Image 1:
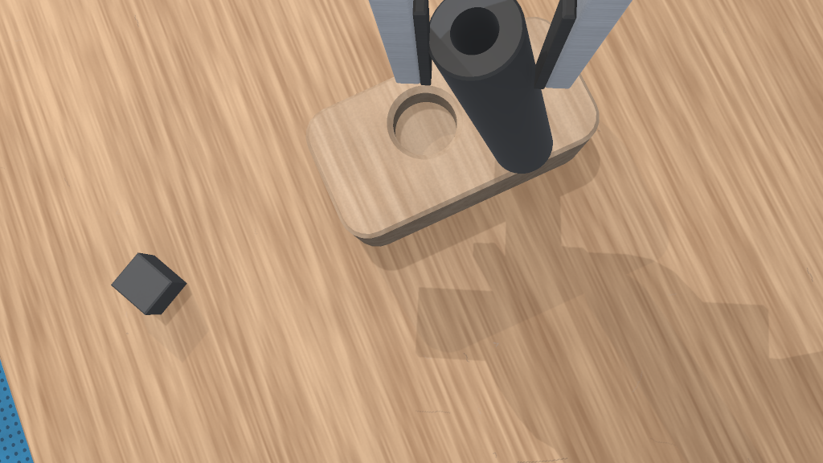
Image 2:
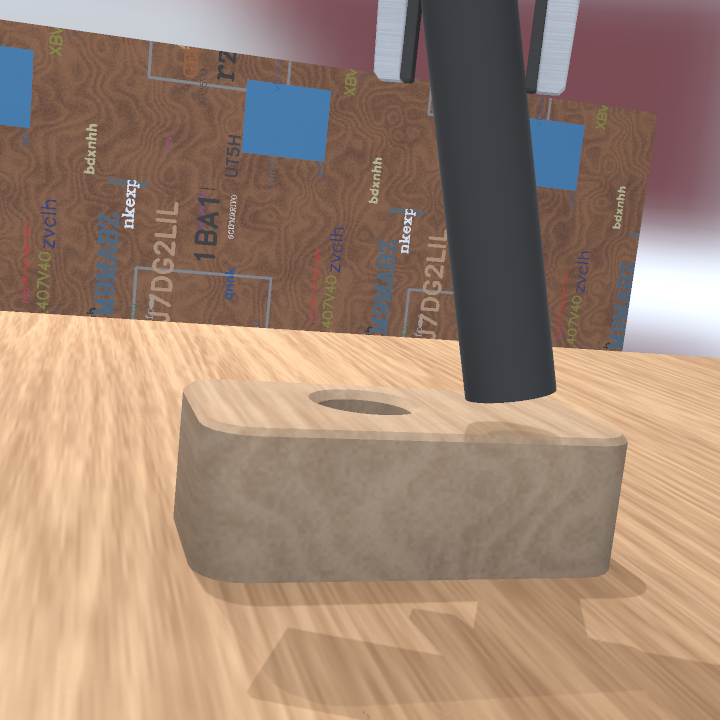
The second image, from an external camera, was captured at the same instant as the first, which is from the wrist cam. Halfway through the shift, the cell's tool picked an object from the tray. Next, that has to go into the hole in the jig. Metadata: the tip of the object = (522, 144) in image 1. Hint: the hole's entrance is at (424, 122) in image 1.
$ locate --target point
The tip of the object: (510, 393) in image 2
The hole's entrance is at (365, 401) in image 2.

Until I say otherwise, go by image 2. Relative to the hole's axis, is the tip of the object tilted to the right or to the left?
right
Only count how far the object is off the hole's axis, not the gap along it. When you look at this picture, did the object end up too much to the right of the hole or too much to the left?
right
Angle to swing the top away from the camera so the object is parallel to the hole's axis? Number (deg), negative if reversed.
-1
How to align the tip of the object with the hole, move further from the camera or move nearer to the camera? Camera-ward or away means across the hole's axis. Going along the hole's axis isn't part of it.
further
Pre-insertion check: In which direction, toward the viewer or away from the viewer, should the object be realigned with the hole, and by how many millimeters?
Away from the viewer, 11.7 mm
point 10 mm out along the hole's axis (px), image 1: (423, 113)
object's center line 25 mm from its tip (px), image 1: (513, 122)
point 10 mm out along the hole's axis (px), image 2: (369, 359)
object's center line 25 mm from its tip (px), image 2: (498, 278)
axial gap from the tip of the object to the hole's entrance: 7.9 mm
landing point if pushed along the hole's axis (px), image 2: (505, 429)
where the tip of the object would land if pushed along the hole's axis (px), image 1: (519, 150)
